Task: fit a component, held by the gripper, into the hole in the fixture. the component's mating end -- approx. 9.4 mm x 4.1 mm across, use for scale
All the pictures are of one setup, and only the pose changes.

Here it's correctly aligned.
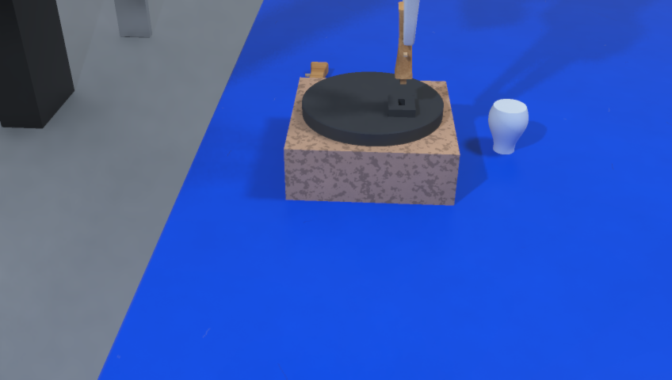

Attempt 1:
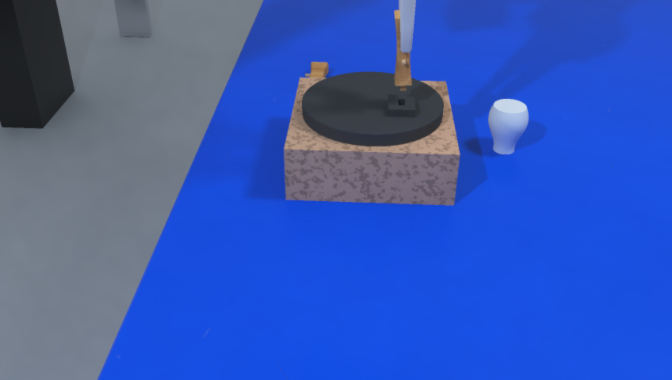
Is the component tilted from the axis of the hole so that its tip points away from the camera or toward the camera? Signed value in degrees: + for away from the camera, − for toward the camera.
+1

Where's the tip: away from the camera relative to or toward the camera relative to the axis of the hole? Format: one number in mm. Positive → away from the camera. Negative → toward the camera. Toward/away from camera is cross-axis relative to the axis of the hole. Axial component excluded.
+4.4

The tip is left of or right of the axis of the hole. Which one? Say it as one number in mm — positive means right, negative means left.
+0.3

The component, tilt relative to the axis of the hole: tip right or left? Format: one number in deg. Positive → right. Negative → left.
+3
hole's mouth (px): [401, 102]

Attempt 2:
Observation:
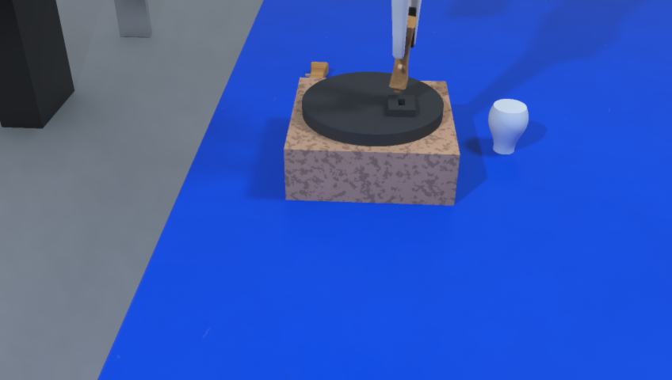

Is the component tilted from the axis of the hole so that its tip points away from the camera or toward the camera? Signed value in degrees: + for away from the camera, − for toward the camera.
+8

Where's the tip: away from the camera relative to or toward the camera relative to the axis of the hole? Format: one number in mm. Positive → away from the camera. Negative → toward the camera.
+12.1

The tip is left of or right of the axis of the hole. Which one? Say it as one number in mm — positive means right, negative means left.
-3.3

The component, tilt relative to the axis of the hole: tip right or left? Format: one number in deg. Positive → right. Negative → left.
-4
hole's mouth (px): [401, 102]

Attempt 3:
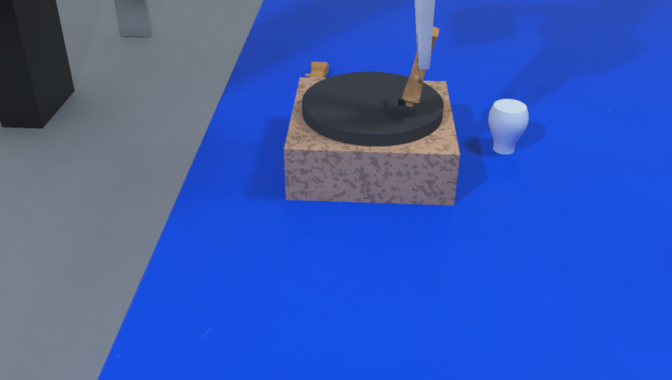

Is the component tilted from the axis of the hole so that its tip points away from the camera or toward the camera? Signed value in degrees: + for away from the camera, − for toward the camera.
0

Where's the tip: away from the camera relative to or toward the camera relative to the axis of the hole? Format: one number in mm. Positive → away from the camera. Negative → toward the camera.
-13.0

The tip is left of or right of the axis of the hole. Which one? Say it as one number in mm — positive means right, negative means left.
+5.4

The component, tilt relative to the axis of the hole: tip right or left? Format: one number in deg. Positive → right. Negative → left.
-10
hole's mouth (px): [401, 102]

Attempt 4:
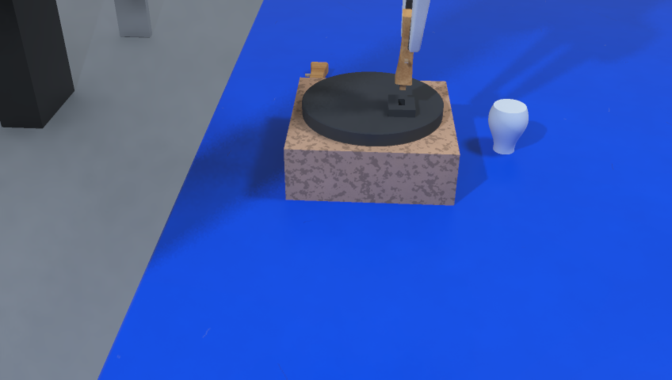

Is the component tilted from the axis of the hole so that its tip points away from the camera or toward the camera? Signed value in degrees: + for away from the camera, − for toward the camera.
-1

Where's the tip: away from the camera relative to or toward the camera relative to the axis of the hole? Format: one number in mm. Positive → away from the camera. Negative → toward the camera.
+3.6

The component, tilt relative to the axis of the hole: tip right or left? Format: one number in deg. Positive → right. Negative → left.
-3
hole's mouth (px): [401, 102]

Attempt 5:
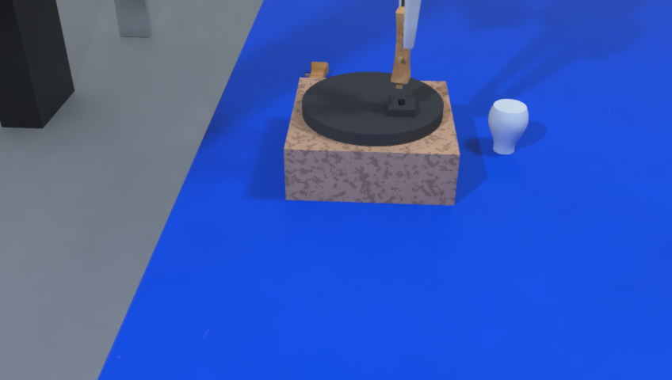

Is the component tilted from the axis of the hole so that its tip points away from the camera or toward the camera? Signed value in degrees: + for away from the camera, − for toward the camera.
-2

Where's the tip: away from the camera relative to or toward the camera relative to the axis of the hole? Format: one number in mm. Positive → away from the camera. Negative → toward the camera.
-0.5

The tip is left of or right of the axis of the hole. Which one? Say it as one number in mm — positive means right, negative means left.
-1.8

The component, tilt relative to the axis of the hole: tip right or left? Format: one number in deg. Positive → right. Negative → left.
-1
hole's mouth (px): [401, 102]

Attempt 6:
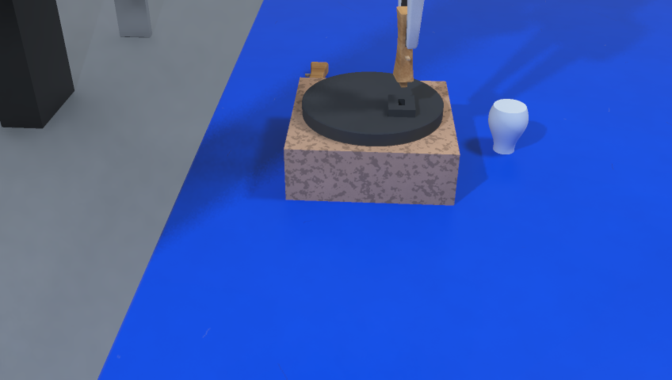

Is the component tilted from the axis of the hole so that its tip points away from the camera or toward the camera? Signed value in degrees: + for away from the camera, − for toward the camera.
0

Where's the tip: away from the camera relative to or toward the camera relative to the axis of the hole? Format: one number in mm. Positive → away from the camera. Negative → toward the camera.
+4.7

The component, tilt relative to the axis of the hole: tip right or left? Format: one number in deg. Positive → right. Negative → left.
0
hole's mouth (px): [401, 102]

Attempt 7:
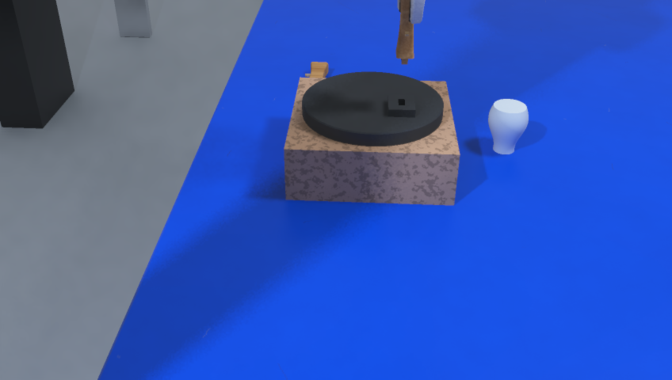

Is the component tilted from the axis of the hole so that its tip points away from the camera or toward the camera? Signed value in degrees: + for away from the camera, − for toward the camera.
0

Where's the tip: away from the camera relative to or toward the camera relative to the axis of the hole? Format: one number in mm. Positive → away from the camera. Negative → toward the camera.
-0.1

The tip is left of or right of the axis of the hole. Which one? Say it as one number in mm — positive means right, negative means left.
+0.1

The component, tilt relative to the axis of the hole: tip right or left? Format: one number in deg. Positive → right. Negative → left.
0
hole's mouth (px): [401, 102]
